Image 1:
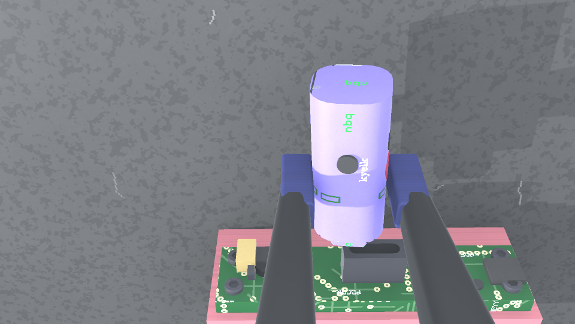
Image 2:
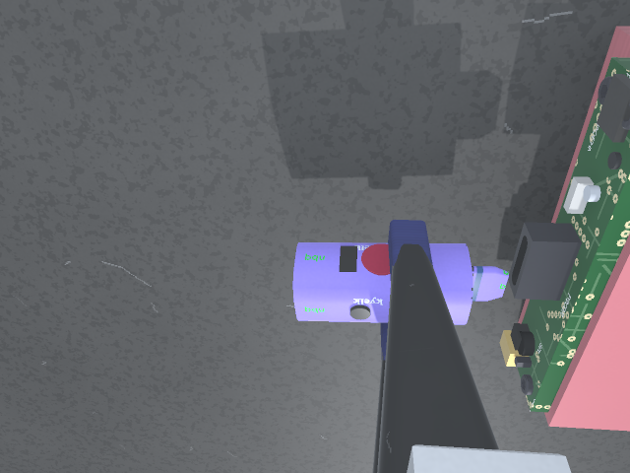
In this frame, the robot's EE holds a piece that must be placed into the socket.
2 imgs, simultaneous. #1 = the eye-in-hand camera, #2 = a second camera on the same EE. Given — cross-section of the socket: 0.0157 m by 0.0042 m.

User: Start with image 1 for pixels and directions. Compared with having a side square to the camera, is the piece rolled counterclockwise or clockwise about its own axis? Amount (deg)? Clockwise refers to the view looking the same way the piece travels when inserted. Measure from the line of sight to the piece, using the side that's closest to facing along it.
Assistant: clockwise, 3°
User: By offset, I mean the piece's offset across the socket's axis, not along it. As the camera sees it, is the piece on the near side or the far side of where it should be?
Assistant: the near side
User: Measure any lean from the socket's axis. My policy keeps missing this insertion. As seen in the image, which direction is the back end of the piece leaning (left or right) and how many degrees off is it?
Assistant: Left, 2 degrees
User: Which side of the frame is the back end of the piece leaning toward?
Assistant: Left
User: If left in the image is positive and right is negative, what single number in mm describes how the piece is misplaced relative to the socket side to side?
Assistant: +8.1 mm
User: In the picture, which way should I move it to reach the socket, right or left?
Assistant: right
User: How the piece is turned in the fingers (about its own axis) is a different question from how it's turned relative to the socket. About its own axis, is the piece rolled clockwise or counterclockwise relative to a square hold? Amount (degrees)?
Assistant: clockwise, 9°
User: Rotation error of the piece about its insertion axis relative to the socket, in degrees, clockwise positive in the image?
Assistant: +9
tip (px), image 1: [348, 244]
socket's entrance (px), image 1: [374, 248]
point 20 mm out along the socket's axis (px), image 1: [380, 200]
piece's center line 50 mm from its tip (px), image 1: [351, 105]
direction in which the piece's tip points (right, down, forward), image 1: [0.05, 0.79, 0.61]
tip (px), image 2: [504, 284]
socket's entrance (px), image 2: [519, 261]
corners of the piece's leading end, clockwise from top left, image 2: [507, 270], [509, 275], [501, 297], [500, 293]
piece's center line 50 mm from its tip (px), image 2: [321, 281]
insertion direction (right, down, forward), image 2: [1.00, 0.03, -0.07]
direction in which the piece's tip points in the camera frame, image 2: [0.99, 0.01, -0.10]
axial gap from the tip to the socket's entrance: 2.0 mm
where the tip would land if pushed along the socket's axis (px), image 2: [512, 284]
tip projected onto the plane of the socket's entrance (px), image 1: [348, 248]
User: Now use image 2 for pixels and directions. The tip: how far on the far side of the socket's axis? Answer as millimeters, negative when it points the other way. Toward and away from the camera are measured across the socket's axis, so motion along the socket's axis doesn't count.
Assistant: 5.3
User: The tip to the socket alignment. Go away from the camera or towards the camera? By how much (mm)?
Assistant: towards, 5.3 mm
